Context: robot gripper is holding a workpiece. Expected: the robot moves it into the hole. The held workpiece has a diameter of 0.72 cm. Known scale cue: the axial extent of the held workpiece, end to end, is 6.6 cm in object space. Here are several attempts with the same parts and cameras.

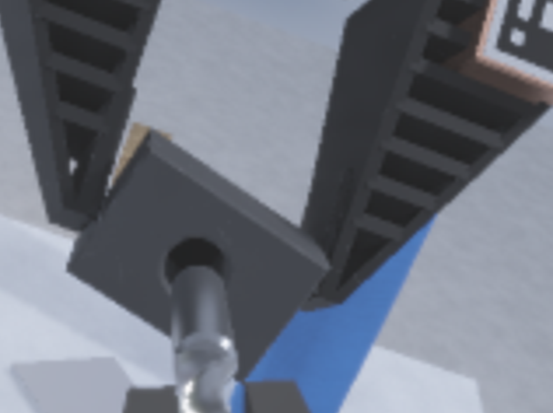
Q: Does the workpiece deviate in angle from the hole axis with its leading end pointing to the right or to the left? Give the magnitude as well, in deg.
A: 0°

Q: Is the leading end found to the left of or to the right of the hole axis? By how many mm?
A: 0.0 mm
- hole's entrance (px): [195, 269]
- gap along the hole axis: 10.4 mm

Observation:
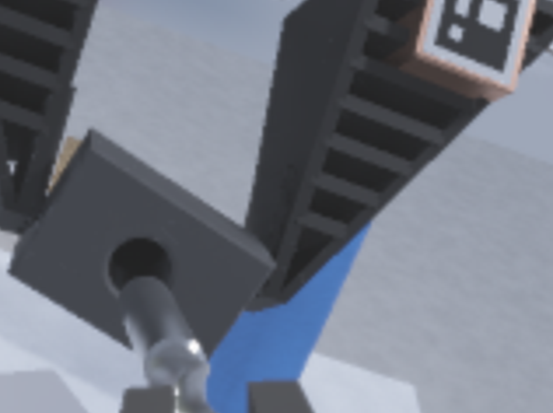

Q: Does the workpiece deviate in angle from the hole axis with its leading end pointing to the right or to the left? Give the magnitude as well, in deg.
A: 4° left
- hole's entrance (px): [140, 270]

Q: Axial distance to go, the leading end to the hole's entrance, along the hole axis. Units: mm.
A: Can't tell exactly when looking along the axis: about 2 to 19 mm. A look from the side would help.

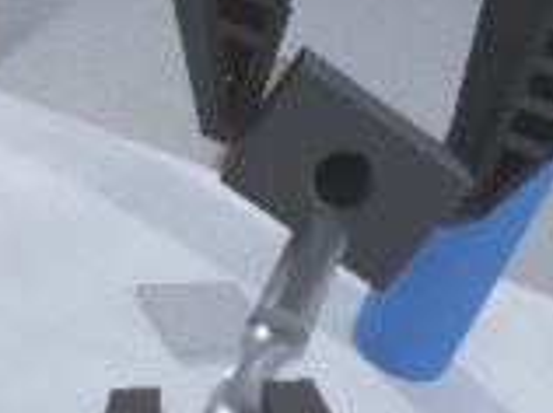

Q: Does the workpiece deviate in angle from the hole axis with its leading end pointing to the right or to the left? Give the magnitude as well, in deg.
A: 10° right

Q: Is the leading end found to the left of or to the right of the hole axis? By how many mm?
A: 4.0 mm left
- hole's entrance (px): [343, 182]

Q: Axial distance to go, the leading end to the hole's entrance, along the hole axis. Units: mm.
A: Can't tell exactly when looking along the axis: about 20 to 39 mm. A look from the side would help.

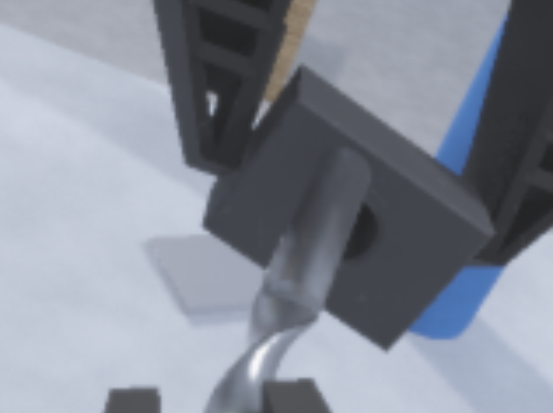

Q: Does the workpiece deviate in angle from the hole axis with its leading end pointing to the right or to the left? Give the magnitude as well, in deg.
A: 13° right
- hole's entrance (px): [343, 231]
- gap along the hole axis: 3.5 mm

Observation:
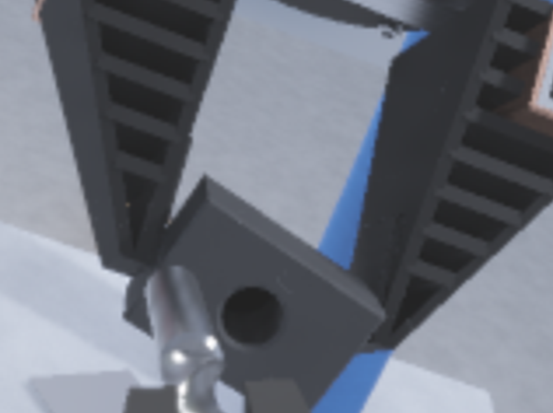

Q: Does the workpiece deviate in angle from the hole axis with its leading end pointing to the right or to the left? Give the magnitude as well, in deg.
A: 4° left

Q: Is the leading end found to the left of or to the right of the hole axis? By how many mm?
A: 10.6 mm left
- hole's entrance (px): [252, 317]
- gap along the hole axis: 9.5 mm

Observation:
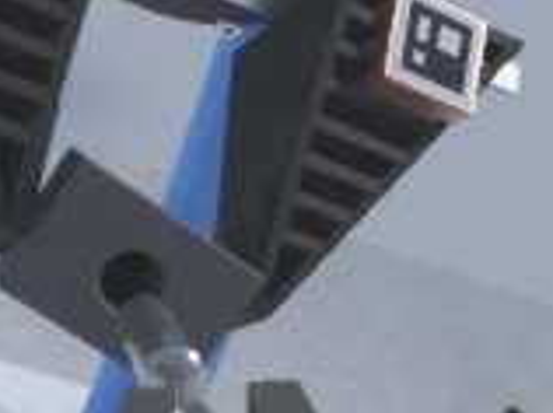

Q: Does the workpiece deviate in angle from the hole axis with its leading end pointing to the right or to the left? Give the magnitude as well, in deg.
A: 3° right

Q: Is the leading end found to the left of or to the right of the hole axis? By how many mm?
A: 0.2 mm right
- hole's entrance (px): [132, 282]

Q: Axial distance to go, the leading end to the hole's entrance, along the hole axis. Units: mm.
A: Can't tell exactly when looking along the axis: about 1 to 18 mm. A look from the side would help.

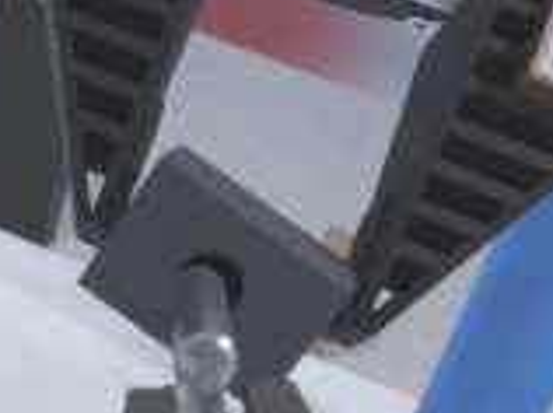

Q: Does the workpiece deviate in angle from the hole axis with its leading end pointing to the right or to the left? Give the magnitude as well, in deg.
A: 10° left

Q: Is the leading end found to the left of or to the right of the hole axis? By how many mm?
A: 1.4 mm left
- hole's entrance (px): [209, 286]

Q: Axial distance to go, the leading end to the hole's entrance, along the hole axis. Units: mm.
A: Can't tell exactly when looking along the axis: about 0 to 12 mm. A look from the side would help.

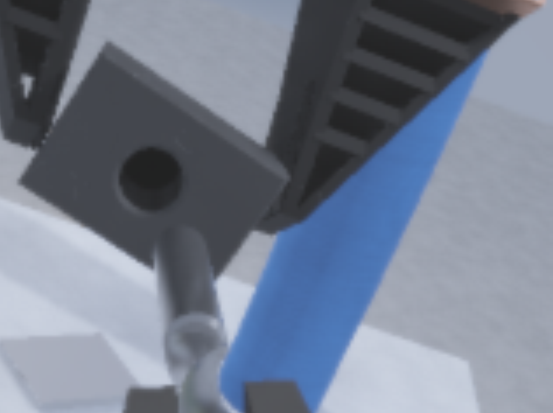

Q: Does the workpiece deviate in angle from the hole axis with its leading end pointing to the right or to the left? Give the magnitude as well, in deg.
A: 3° left

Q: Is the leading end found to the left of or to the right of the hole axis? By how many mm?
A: 3.9 mm right
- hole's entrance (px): [151, 180]

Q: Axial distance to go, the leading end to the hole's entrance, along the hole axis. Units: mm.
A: Can't tell exactly when looking along the axis: about 4 to 22 mm. A look from the side would help.
